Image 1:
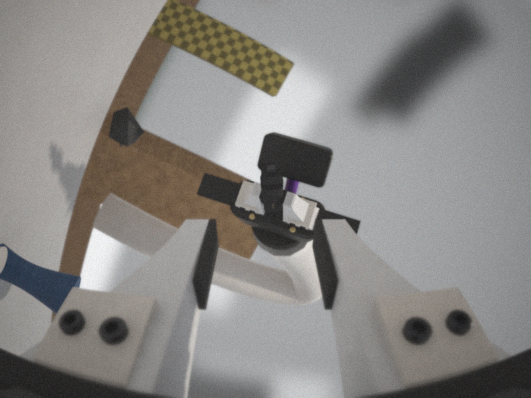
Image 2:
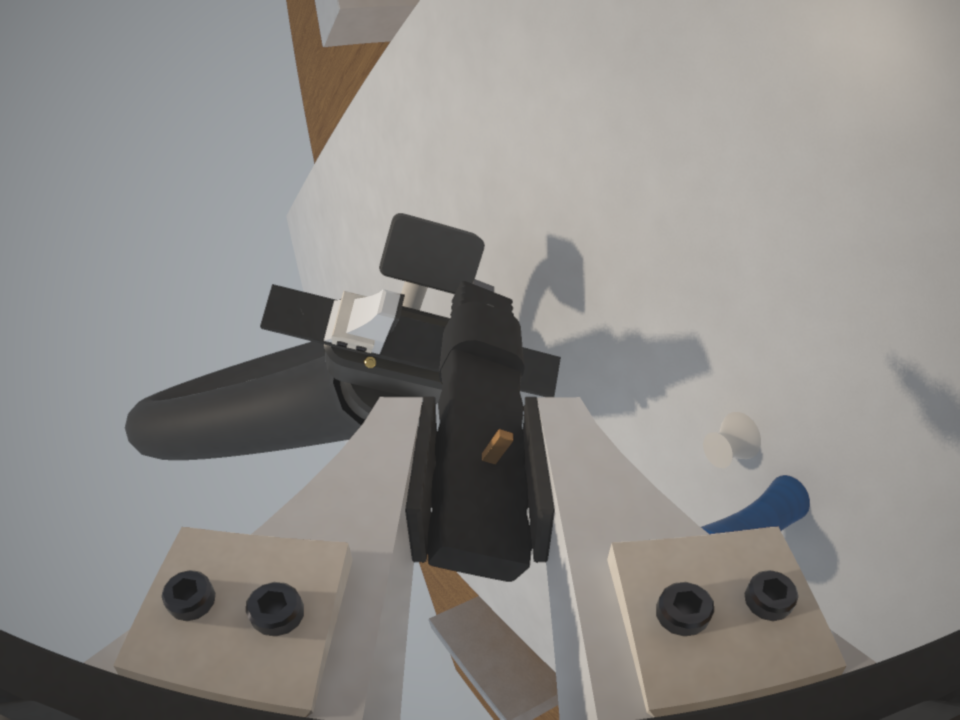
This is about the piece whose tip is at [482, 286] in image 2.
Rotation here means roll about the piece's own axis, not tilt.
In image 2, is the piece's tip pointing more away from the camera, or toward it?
Away
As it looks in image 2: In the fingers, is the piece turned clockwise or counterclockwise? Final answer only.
Clockwise
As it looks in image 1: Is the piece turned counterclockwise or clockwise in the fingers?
Counterclockwise
